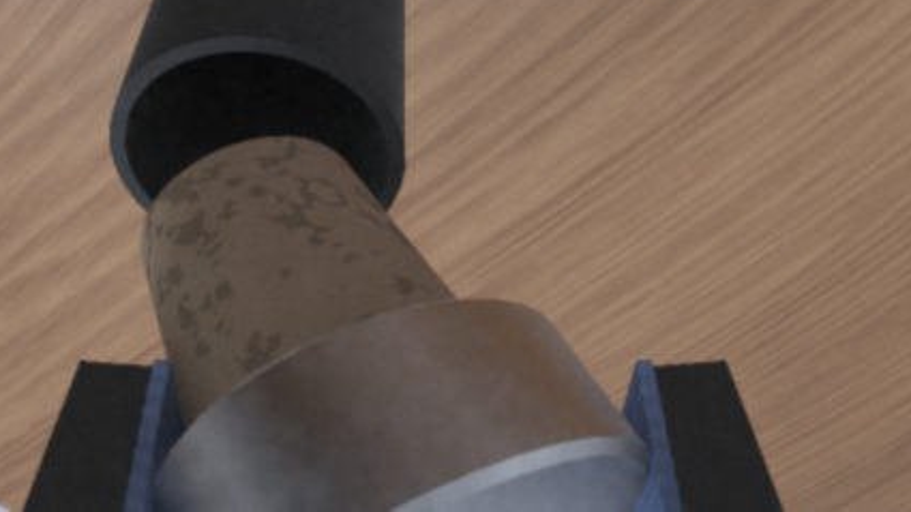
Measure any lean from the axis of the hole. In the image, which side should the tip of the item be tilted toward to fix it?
Right
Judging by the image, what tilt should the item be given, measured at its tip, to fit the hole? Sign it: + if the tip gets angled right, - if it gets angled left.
26°
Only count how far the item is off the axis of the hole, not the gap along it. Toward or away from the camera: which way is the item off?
Away from the camera
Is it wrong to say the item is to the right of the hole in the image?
No
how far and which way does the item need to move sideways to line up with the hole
0.6 mm left
